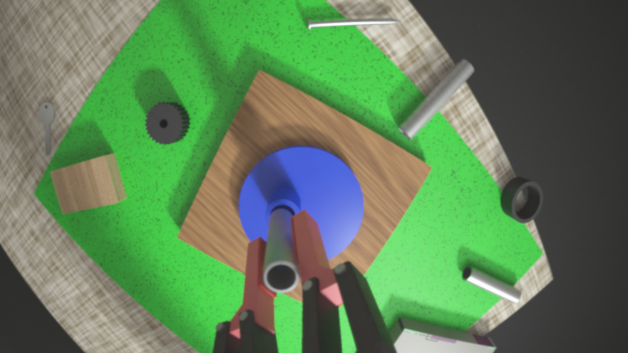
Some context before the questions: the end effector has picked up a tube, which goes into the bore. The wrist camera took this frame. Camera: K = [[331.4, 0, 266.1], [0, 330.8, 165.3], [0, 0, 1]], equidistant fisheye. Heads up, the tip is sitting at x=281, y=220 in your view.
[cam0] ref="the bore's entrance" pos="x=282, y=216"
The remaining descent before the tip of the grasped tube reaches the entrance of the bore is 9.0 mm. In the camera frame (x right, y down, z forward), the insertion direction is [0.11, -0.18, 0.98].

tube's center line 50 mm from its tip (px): x=281, y=248
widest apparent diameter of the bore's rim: 26 px
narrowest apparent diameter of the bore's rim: 24 px
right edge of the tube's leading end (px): x=292, y=222
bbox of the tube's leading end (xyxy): [269, 208, 293, 231]
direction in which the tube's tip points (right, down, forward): [0.04, -0.13, 0.99]
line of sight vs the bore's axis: 19°
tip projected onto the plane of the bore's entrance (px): x=282, y=215
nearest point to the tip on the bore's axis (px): x=281, y=221

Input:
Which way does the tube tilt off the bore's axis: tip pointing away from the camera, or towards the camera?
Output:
away

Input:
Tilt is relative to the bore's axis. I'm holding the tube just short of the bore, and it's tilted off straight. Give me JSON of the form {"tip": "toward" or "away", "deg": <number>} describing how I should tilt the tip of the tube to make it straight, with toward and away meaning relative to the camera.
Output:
{"tip": "toward", "deg": 3}
